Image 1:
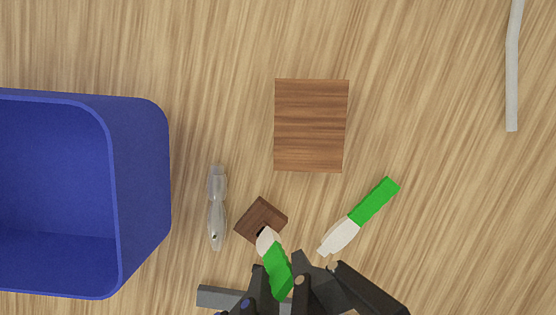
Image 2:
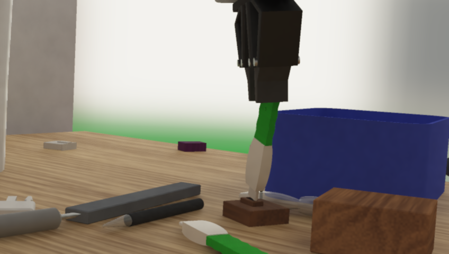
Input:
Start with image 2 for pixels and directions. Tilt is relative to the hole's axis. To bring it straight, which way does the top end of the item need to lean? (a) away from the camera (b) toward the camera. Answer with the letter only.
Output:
a

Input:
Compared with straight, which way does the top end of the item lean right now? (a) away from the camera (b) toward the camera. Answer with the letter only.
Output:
b

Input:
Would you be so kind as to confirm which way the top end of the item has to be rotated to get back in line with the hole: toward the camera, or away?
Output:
Away

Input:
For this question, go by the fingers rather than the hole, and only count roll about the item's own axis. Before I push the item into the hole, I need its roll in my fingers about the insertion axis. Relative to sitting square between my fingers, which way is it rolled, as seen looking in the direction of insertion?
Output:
Counterclockwise

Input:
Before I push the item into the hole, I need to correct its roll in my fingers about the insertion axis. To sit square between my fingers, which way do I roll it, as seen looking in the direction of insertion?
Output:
Clockwise

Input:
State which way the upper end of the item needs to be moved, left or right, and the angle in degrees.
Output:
Left, 6.2 degrees

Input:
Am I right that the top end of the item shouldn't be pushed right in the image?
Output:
Yes

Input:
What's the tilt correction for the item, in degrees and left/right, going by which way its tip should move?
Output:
6.2° right

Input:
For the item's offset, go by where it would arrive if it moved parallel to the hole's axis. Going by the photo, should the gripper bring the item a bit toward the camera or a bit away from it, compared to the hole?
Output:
A bit away from the camera, 2.6 mm.

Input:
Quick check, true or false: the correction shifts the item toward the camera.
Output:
False
